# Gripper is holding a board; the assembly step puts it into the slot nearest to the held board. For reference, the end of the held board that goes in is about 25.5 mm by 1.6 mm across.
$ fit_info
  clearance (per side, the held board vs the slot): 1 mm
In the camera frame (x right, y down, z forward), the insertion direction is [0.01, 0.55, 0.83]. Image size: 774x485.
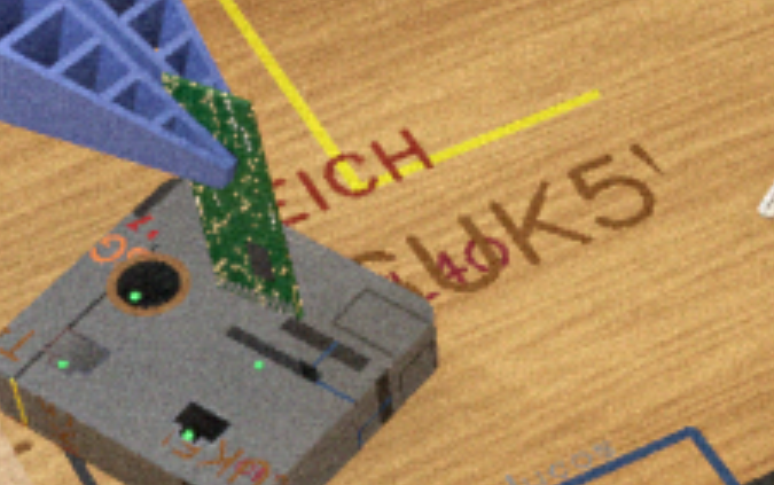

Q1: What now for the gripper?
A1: Tilt the board's back end 4° to the right and 10° nearer to the camera, pivoting on its tip. Move the board 5 mm nearer to the camera. Then slide it straight in.

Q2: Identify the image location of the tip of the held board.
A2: (261,302)

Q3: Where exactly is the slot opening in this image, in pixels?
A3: (272,352)

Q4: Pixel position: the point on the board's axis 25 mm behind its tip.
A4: (238,215)

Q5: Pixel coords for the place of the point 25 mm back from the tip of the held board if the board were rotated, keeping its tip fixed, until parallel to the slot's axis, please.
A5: (248,226)

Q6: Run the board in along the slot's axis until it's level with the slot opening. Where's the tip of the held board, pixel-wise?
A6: (267,338)
